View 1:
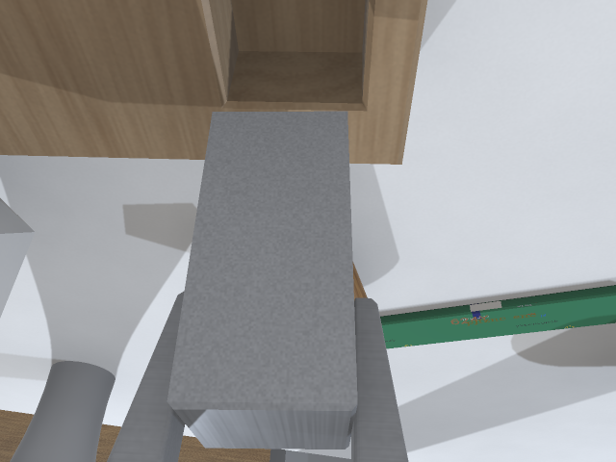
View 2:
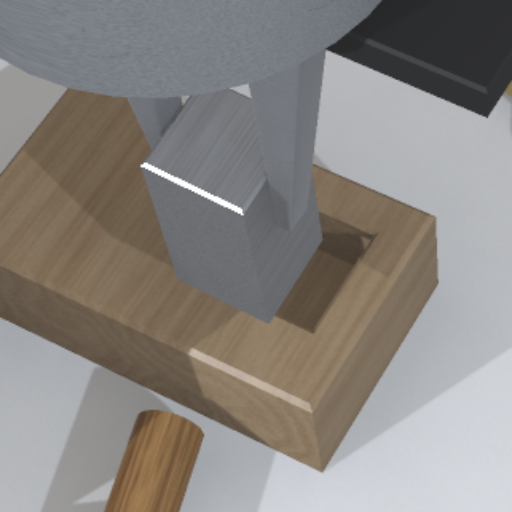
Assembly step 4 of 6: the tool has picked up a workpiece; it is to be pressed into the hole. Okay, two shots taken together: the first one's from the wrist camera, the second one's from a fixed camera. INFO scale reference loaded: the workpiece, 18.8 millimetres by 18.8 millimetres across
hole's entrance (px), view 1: (290, 45)
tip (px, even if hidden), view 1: (283, 153)
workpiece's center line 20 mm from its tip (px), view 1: (277, 266)
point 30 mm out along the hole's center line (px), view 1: (270, 191)
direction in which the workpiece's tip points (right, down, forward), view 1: [0.02, -0.84, 0.55]
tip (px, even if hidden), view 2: (250, 260)
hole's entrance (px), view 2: (289, 255)
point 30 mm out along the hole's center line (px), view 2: (273, 163)
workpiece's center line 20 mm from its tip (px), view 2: (237, 207)
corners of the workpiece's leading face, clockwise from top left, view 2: (234, 201), (318, 242), (268, 321), (182, 279)
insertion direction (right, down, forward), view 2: [0.02, 0.53, 0.85]
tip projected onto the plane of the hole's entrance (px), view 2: (258, 297)
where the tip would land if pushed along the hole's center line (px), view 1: (290, 100)
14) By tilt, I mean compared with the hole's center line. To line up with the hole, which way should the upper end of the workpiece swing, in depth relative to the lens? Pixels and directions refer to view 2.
Away from the lens
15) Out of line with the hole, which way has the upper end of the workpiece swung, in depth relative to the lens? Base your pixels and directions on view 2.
Toward the lens
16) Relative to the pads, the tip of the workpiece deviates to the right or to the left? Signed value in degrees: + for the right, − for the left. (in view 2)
-2.5
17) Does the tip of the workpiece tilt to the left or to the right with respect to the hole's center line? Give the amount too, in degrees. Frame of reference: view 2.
0.8° right
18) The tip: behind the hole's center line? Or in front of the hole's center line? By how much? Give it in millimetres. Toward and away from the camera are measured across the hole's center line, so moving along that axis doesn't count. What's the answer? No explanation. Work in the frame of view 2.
7.7 mm in front
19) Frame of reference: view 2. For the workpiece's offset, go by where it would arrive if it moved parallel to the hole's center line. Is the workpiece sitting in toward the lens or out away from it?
in
